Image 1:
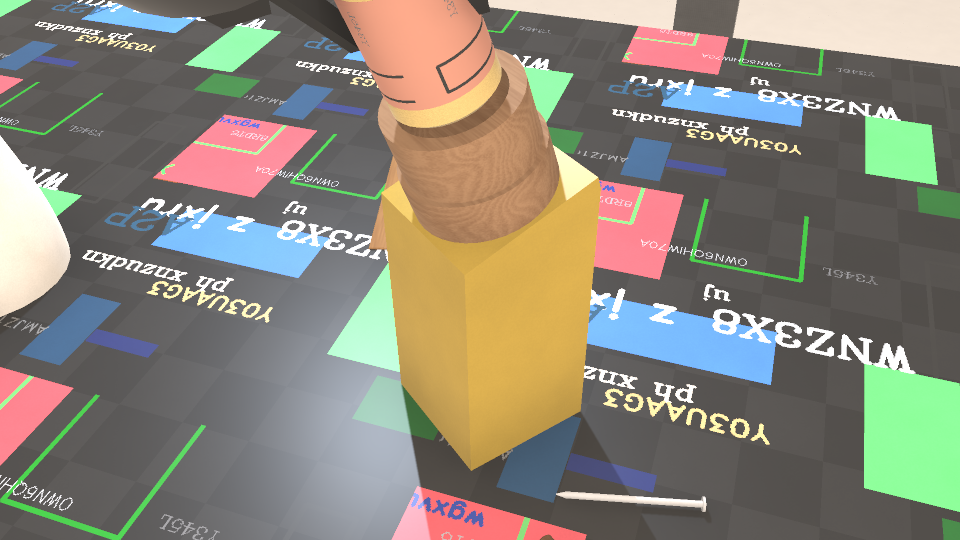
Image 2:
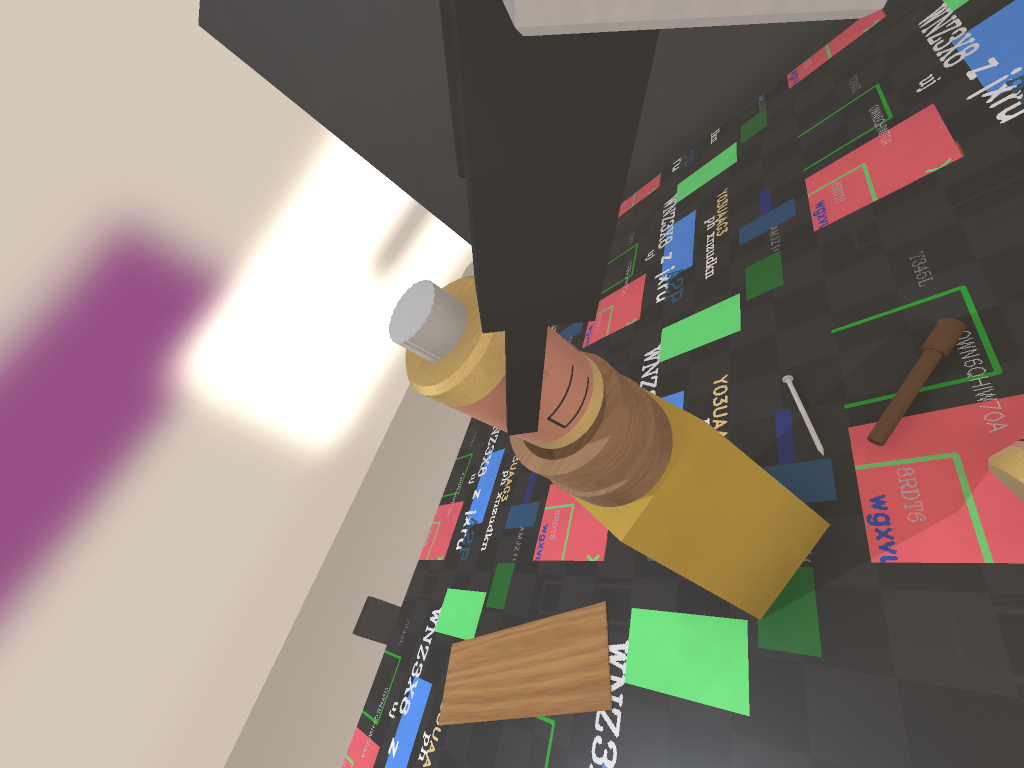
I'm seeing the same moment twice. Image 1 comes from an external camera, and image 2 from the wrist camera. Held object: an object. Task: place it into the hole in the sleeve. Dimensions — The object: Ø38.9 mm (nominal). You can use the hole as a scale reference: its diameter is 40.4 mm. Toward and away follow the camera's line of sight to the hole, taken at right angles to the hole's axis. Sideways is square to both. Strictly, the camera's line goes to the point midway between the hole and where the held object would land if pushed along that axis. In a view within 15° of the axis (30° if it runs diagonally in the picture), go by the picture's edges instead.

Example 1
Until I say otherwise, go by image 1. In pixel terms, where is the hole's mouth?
[451, 96]

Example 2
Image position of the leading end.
[447, 91]

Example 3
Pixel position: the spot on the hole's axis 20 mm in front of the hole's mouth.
[432, 48]

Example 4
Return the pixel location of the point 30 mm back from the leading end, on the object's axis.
[413, 14]

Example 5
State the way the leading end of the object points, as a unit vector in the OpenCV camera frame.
[0.31, 0.63, 0.71]

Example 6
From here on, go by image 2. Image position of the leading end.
[561, 401]

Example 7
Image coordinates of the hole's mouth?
[560, 410]

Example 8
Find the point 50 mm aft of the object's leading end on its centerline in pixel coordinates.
[469, 346]

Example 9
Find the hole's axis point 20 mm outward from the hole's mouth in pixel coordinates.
[530, 390]

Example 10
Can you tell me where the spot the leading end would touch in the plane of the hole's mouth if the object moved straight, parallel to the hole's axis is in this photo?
[568, 405]

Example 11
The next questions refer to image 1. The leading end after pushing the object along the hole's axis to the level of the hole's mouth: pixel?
[451, 103]

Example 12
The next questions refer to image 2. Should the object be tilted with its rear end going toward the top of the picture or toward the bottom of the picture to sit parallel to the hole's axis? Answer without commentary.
Up

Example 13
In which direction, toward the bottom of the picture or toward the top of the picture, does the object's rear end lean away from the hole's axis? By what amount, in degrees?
Down, 3 degrees

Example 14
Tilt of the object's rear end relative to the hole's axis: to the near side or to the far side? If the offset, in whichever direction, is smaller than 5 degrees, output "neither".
neither

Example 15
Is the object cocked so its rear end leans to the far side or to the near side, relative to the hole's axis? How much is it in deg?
Near side, 1 degree

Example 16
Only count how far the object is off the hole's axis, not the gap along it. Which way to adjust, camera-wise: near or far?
Far.
